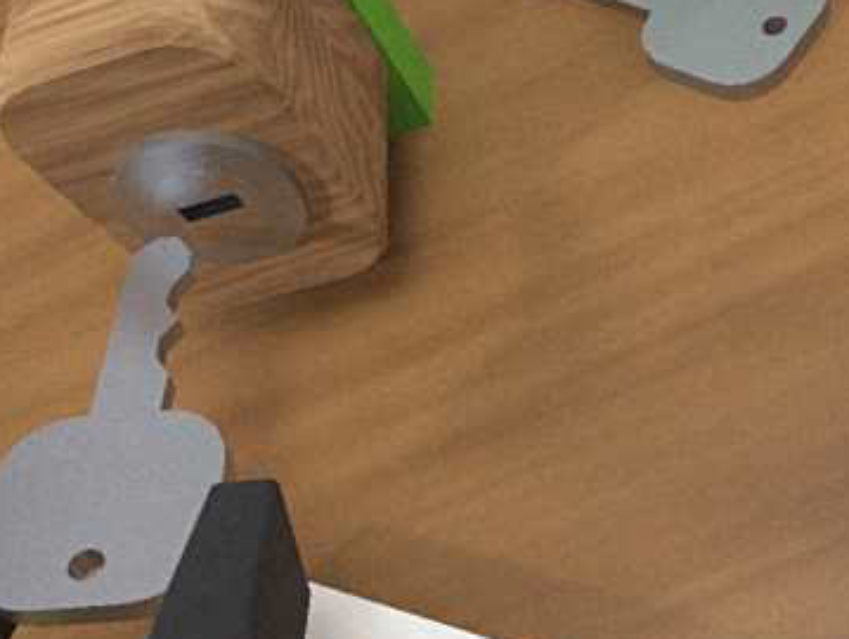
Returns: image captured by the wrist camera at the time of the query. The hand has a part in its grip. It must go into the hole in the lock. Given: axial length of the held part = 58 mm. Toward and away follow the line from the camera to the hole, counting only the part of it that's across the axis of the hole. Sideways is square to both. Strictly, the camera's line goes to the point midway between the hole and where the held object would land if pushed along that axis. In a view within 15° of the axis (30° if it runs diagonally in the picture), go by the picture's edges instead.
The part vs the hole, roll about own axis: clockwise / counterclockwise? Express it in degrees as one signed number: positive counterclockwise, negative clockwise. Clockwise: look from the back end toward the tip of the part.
-15
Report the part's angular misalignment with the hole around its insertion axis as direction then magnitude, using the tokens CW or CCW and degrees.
CW 15
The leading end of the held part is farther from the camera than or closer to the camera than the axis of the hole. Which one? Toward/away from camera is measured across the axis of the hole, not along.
farther
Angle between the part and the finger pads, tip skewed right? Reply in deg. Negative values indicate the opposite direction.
2
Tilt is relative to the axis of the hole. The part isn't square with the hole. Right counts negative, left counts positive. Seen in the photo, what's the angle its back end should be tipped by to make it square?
-5°
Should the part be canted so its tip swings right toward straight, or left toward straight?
Left
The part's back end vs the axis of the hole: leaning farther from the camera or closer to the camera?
closer
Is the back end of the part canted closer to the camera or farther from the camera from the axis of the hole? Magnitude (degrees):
closer, 7°
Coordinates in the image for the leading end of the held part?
x=171, y=244
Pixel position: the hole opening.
x=211, y=208
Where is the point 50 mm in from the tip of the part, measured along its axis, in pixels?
x=97, y=556
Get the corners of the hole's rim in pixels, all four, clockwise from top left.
x=176, y=209, x=233, y=192, x=246, y=206, x=189, y=222
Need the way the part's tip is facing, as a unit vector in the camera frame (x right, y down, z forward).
[-0.08, -0.82, 0.57]
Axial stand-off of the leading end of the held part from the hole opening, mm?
3.1 mm
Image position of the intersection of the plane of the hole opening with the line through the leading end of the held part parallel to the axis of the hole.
x=173, y=227
